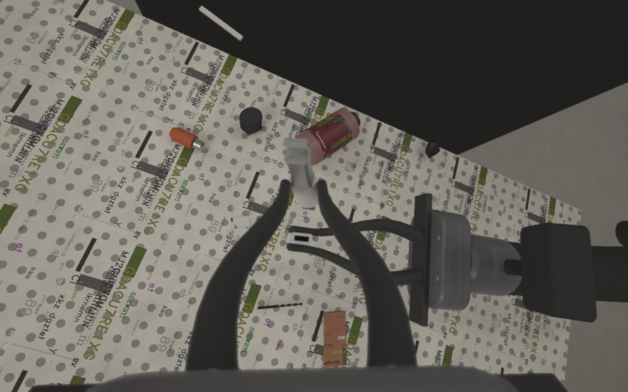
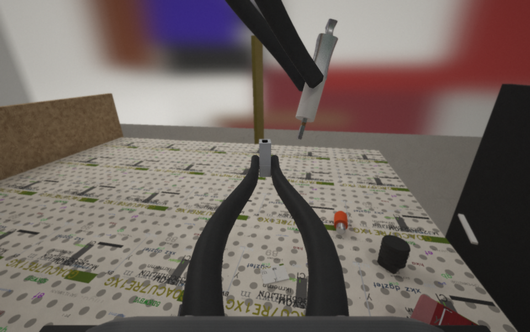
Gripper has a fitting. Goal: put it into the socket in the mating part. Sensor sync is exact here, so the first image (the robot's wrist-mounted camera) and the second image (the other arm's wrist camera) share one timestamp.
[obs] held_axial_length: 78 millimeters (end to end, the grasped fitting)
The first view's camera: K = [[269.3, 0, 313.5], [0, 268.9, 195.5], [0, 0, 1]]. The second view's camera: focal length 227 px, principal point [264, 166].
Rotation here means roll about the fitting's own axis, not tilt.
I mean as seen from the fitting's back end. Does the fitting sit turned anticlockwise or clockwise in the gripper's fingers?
Clockwise

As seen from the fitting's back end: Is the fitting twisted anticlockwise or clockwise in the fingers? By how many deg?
11.5° clockwise

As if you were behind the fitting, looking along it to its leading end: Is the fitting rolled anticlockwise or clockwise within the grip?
Clockwise
